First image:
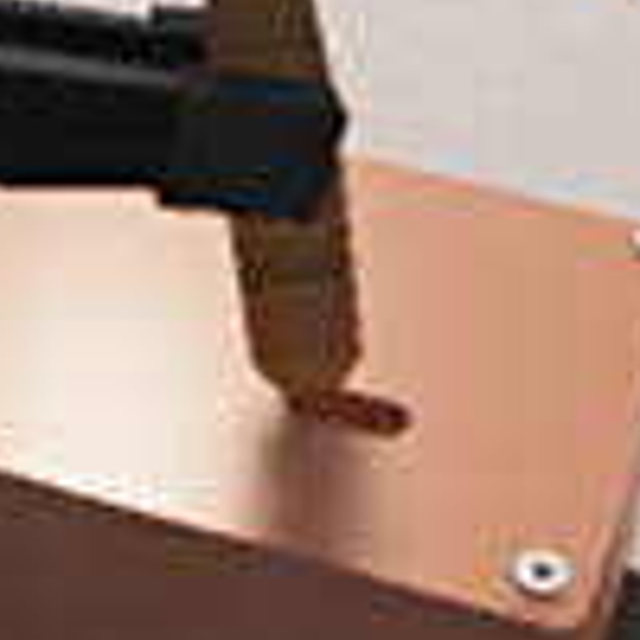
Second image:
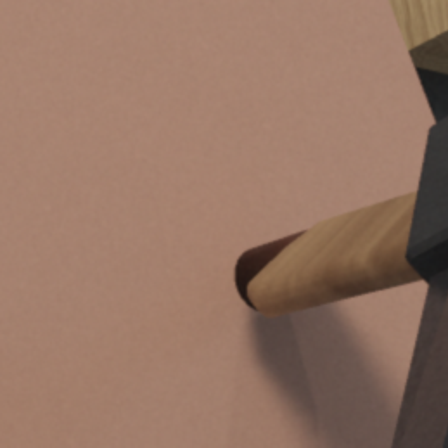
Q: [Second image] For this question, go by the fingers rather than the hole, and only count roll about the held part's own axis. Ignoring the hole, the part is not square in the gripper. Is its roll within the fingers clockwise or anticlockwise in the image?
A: Clockwise
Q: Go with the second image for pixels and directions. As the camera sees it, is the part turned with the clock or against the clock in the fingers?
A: with
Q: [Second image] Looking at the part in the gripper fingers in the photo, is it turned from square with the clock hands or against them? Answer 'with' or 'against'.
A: with
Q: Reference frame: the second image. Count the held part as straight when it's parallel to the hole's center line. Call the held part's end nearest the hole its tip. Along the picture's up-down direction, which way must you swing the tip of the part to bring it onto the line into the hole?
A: Downward
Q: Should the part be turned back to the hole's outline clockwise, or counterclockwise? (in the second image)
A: clockwise
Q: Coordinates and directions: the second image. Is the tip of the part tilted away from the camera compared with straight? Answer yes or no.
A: yes
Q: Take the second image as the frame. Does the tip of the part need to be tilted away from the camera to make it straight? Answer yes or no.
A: no
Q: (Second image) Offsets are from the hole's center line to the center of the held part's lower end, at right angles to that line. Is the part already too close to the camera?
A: Yes
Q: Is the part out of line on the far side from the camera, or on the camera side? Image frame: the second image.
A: On the camera side, 4.4 mm.
